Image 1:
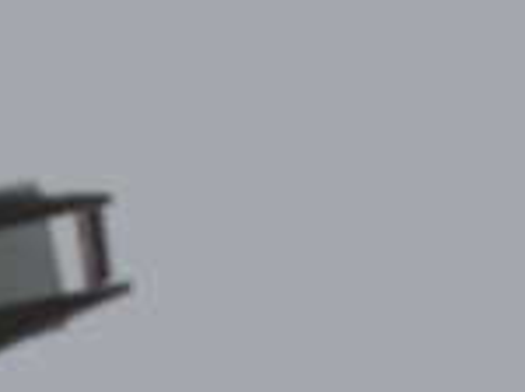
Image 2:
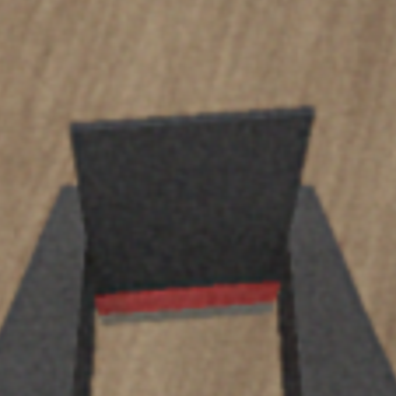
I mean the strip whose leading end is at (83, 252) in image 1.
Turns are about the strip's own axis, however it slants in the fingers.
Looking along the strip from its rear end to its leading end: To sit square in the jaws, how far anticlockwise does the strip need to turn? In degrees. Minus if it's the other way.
-5
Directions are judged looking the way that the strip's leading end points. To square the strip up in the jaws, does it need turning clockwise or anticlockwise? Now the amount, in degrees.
5° clockwise
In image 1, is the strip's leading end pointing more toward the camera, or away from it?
Toward
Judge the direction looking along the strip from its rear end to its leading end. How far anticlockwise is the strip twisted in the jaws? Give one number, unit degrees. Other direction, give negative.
+5
